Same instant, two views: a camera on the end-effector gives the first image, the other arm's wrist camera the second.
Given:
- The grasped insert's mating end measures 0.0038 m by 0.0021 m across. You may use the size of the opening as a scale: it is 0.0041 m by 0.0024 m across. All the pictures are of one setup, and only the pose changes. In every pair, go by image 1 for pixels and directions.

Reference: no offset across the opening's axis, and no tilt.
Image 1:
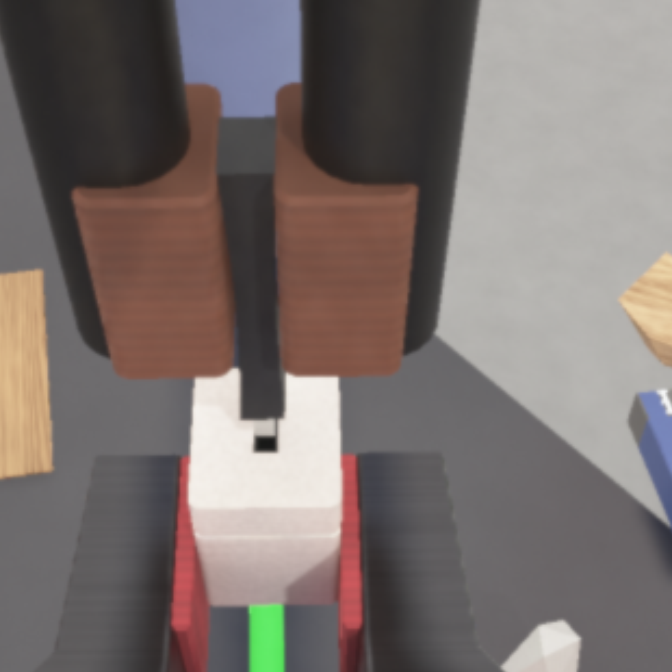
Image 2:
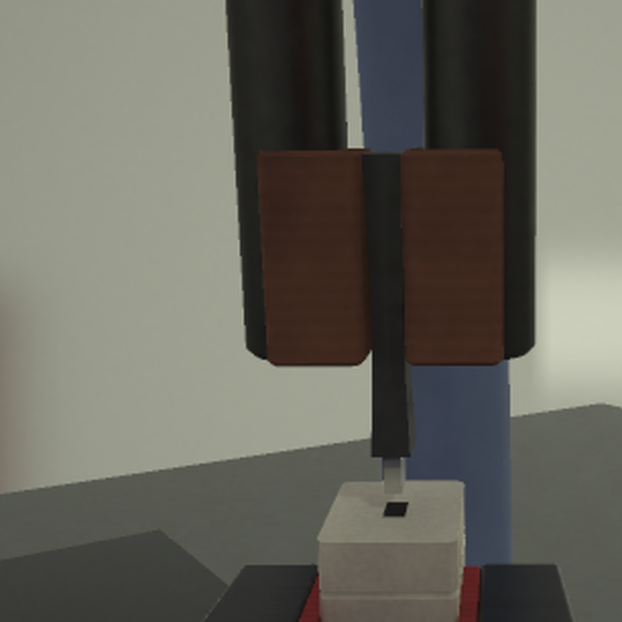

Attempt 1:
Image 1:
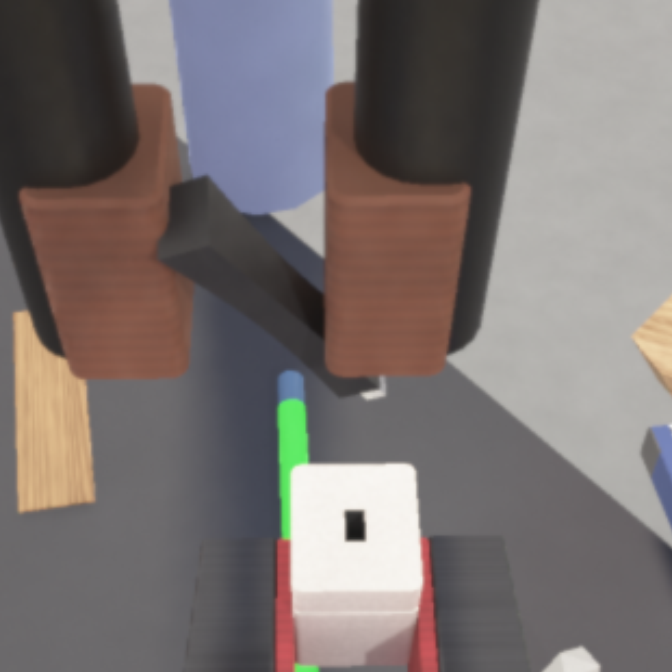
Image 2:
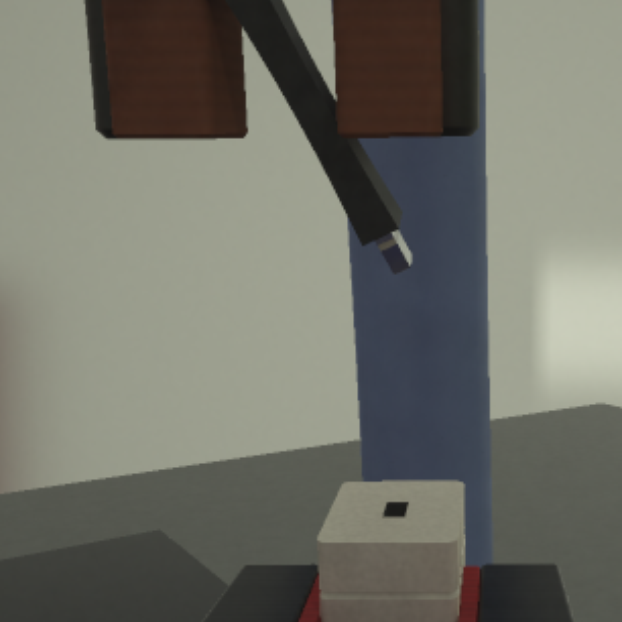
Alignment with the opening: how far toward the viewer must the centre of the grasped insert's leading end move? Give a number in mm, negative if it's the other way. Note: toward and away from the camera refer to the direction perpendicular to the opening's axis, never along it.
1.5
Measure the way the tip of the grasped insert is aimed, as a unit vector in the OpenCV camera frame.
[0.42, 0.34, 0.84]

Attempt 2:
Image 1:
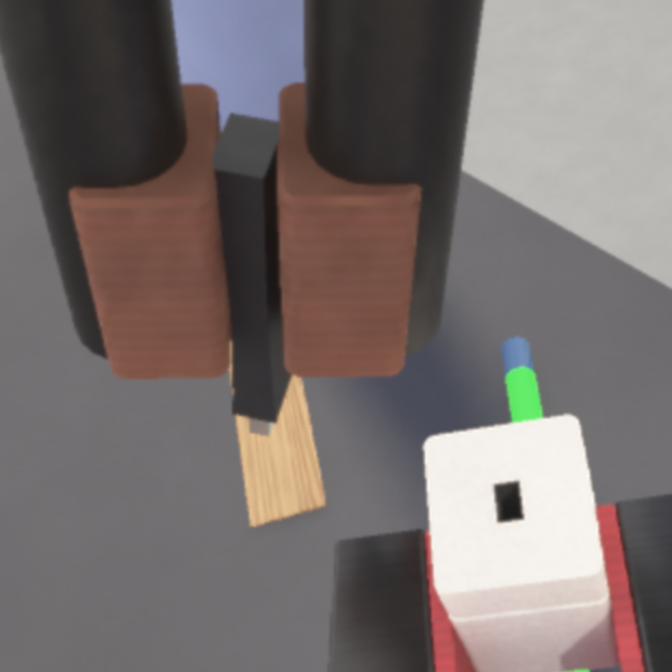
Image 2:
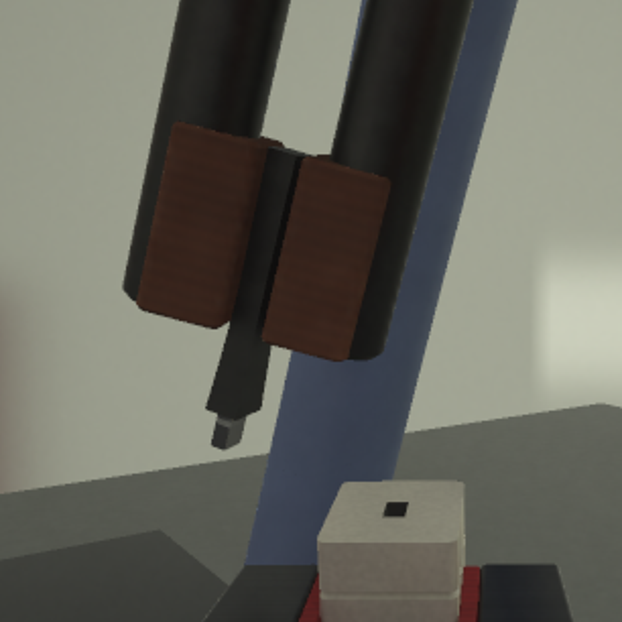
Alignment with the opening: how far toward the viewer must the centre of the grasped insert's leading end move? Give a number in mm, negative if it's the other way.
17.8
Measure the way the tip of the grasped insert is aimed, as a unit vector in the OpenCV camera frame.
[0.00, 0.59, 0.81]

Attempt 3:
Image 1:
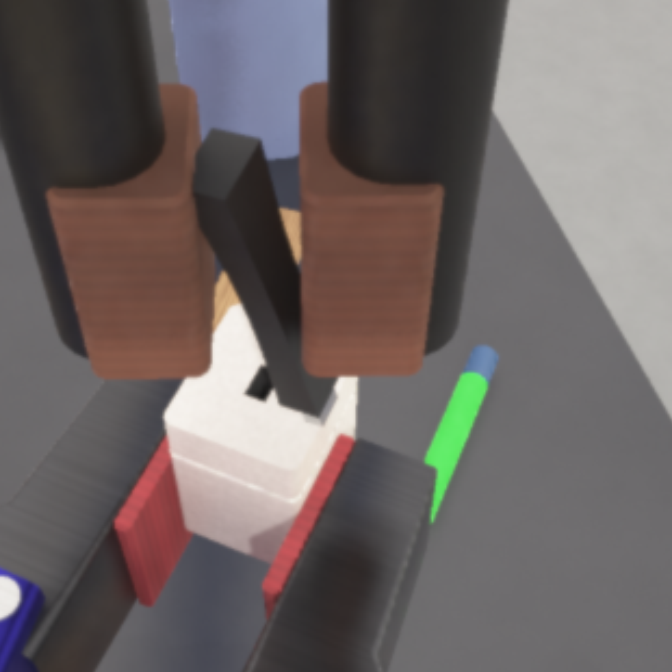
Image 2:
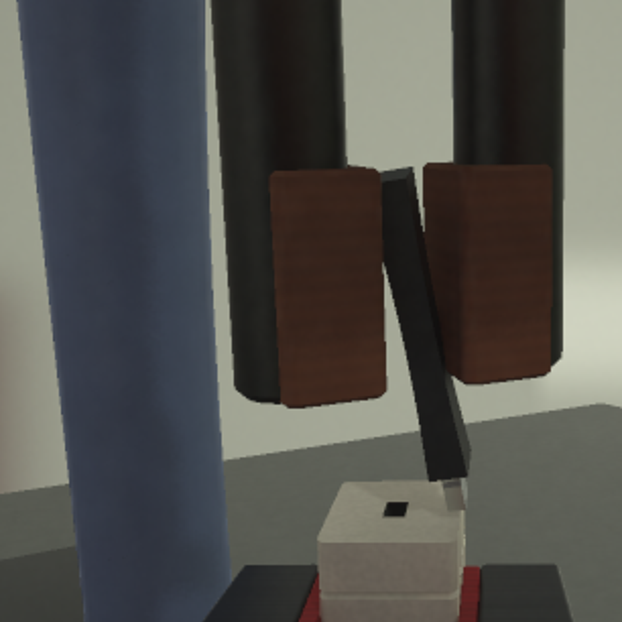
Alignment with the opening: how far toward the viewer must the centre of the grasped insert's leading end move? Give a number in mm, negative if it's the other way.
-4.6
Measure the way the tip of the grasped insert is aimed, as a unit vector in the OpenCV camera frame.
[0.21, 0.52, 0.83]

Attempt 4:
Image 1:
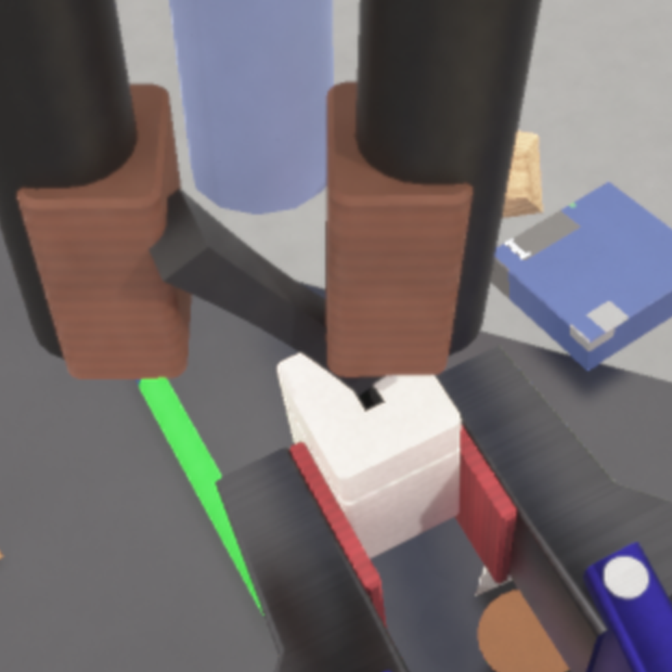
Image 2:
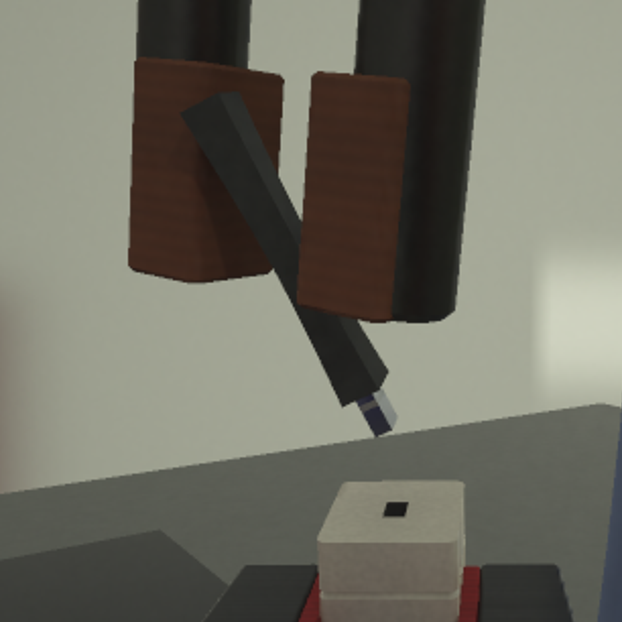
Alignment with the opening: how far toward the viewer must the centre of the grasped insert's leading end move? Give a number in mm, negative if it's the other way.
-4.9
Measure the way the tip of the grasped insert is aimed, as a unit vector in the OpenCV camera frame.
[0.46, 0.28, 0.84]

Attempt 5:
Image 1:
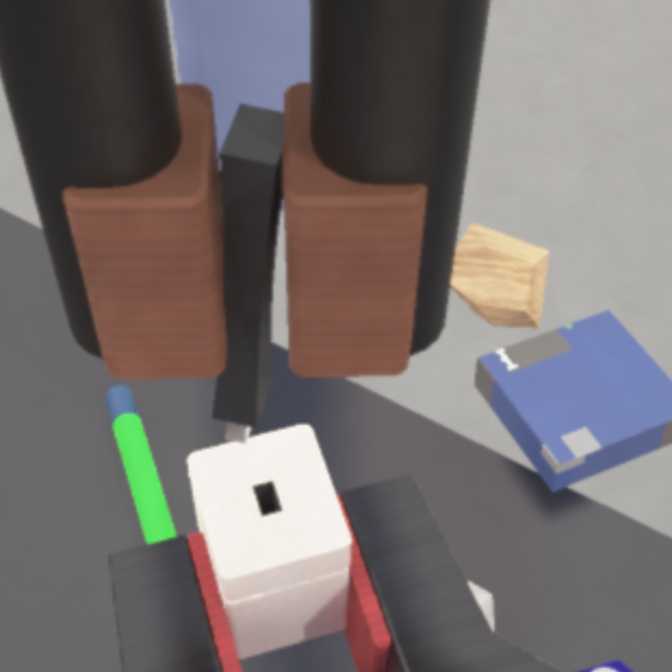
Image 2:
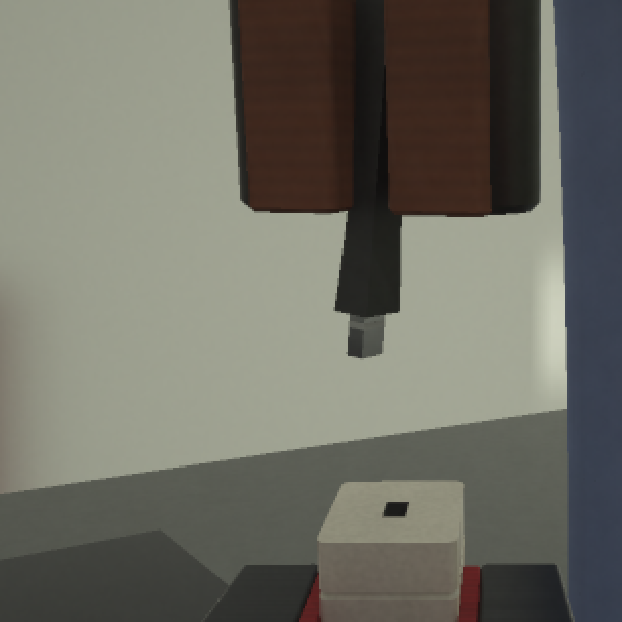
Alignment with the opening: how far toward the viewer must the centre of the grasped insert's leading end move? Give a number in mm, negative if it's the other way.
-2.4
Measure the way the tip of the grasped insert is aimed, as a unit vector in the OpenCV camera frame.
[-0.08, 0.63, 0.77]
